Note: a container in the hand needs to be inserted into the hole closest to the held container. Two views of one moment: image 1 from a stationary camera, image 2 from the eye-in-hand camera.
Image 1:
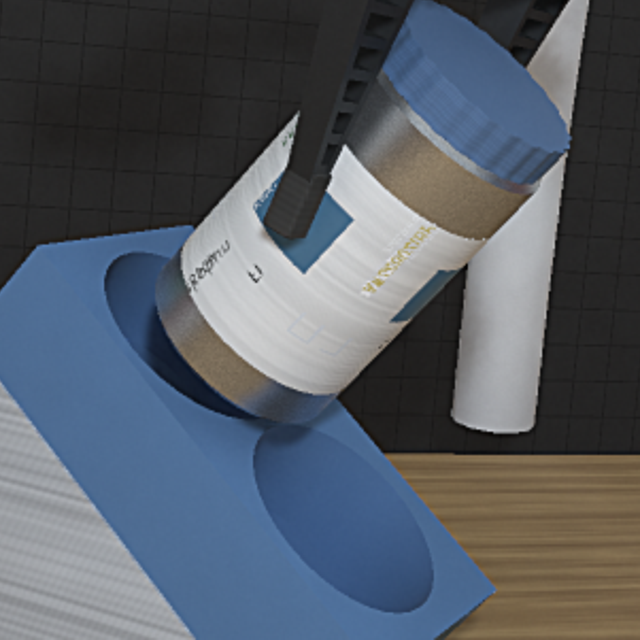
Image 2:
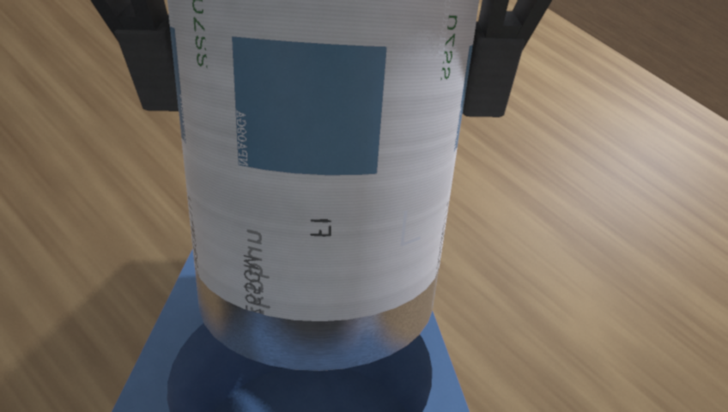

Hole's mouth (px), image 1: (196, 333)
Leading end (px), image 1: (239, 342)
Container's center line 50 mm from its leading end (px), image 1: (346, 226)
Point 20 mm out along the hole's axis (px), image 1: (237, 287)
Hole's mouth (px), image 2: (304, 358)
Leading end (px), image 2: (319, 293)
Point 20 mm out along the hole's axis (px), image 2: (302, 294)
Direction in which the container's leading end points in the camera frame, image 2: [-0.06, 0.91, 0.40]
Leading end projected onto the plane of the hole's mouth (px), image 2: (319, 325)
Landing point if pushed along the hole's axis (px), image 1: (216, 367)
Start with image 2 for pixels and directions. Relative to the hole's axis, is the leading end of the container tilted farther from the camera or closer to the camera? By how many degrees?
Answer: Closer, 0.9 degrees
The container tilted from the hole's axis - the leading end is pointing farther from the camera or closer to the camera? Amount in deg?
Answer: Closer, 0.9 degrees
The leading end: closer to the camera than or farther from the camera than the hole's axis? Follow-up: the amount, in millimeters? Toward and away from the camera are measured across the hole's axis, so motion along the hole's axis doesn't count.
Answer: Farther, 13 mm
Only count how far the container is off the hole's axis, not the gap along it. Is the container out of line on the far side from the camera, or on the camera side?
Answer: On the far side from the camera, 13 mm.
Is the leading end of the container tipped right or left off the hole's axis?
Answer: Left
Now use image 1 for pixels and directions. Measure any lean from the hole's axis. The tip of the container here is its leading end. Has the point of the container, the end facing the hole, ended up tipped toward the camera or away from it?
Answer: Away from it
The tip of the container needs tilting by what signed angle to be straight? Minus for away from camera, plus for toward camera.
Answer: +2.1°
